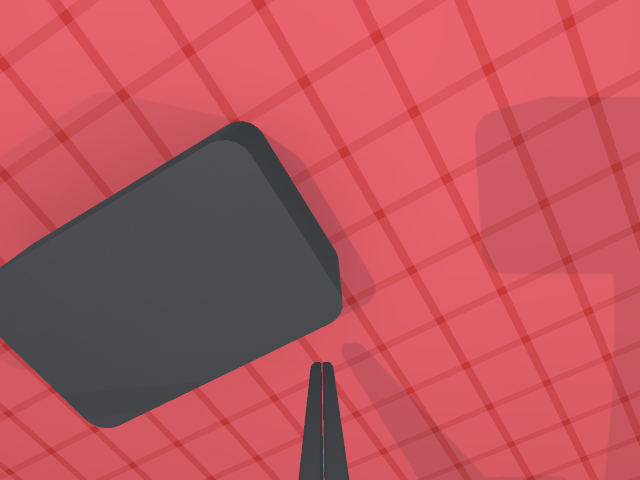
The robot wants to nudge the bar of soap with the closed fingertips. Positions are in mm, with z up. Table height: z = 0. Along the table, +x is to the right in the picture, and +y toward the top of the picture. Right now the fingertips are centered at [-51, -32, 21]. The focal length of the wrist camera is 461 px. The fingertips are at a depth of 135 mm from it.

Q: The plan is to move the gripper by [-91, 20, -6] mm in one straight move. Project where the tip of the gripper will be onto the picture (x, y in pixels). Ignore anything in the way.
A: [4, 296]

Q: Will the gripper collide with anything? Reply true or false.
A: true

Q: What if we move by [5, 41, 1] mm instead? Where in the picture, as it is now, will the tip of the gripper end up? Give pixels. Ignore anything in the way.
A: [340, 238]
